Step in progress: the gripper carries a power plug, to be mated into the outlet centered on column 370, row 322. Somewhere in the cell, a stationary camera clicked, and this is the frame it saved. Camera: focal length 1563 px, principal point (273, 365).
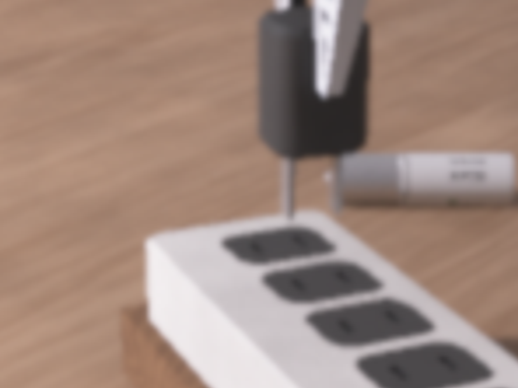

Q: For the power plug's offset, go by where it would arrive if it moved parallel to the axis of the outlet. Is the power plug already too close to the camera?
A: No
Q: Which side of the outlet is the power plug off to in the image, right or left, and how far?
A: Left, 15.4 mm
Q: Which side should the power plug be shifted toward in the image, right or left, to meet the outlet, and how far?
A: Right, 15.4 mm
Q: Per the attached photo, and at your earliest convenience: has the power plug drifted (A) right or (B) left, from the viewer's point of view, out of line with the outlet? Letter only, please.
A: B
